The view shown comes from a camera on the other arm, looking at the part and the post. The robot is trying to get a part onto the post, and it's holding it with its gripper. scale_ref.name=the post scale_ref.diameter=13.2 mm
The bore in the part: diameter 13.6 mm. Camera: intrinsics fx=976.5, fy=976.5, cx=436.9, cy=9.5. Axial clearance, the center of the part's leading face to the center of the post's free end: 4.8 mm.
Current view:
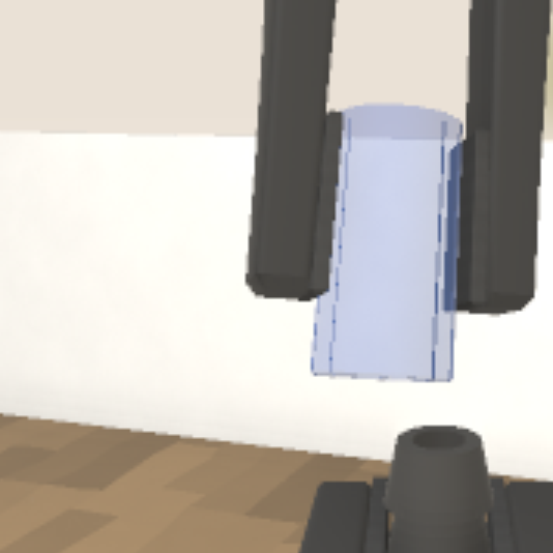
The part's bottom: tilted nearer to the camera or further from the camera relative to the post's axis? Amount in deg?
17 degrees nearer
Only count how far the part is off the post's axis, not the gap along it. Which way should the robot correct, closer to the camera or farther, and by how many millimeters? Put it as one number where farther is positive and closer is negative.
-8.2 mm
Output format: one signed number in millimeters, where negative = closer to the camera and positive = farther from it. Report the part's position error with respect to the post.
8.2
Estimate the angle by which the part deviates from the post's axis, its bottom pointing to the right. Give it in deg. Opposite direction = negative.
-3
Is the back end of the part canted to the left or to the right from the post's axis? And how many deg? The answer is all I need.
3 degrees right
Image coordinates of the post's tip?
(439,439)
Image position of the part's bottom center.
(381,378)
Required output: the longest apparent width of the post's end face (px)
85
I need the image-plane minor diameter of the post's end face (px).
30
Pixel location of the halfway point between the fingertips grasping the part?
(388,303)
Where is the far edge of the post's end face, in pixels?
(437,425)
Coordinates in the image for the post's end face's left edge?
(396,439)
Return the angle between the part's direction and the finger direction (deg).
0
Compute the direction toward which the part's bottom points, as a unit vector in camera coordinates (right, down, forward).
[-0.05, 0.92, -0.38]
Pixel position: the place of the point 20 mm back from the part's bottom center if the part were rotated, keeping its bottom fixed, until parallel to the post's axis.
(382,220)
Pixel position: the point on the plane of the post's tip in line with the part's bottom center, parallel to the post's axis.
(381,417)
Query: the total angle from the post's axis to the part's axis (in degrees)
18
